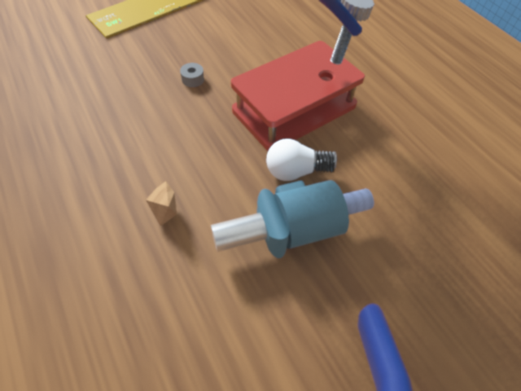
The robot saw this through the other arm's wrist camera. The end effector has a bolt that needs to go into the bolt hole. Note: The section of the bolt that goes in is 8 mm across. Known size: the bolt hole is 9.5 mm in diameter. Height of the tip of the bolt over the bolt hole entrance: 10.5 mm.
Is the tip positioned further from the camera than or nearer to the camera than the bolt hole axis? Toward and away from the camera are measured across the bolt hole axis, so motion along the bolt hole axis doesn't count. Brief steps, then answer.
Tip at [336, 61], bolt hole at [326, 75]
Gap along the axis ≈ 10.5 mm
Pushed straight in, it lands at [333, 74]
Its miss has a component of 2.1 px further from the camera
Scale that way ≈ 0.94 px/mm
Offset = 2.1 / 0.94 = 2.2 mm
Answer: Further
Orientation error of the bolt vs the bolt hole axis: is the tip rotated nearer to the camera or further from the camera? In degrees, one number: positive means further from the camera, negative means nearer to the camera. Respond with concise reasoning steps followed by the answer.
Tip at [336, 61]
30 mm back along its center line: [351, 18]
If it were straight, that would be at [345, 19]
The difference has a component of 2.7 px further from the camera
At about 0.94 px/mm, that's 2.7 / 0.94 = 2.9 mm
Its rear end leans asin(2.9 / 30) = 6° that way, so its tip points nearer to the camera
Answer: -6
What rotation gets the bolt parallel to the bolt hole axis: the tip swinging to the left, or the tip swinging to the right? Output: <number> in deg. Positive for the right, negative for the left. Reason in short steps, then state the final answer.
Tip at [336, 61]
30 mm back along its center line: [351, 18]
If it were straight, that would be at [345, 19]
The difference has a component of 6.4 px to the right
At about 1.66 px/mm, that's 6.4 / 1.66 = 3.9 mm
Its rear end leans asin(3.9 / 30) = 7° that way, so its tip points to the left
Answer: 7
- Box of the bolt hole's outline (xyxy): [320, 70, 333, 79]
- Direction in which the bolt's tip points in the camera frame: [-0.17, 0.60, 0.78]
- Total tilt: 9°
